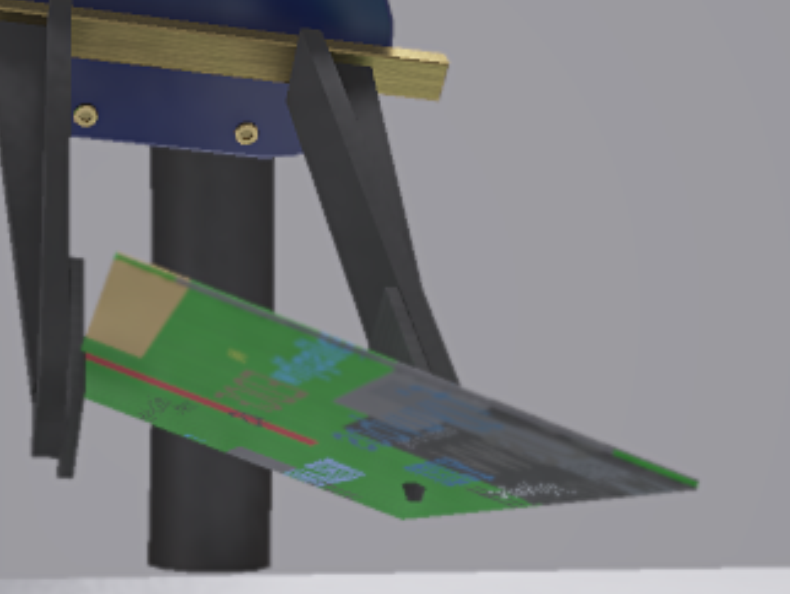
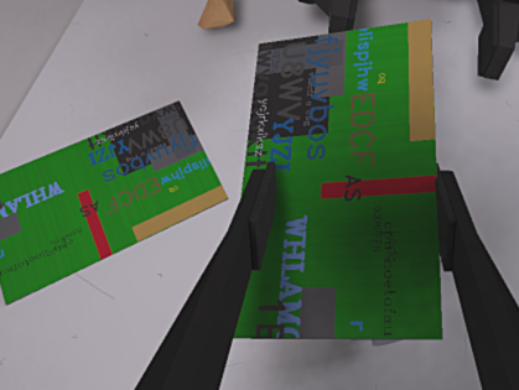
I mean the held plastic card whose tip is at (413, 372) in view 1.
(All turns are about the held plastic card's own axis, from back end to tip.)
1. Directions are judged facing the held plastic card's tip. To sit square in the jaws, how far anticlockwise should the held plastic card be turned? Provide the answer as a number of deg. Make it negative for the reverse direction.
16.8
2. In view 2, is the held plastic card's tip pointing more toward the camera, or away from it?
away
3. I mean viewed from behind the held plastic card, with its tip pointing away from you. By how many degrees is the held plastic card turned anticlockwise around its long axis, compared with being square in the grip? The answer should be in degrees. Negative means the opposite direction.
16.8
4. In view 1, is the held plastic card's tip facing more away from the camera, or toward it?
toward
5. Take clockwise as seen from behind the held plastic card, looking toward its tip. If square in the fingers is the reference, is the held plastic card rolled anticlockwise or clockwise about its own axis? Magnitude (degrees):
anticlockwise, 16.8°
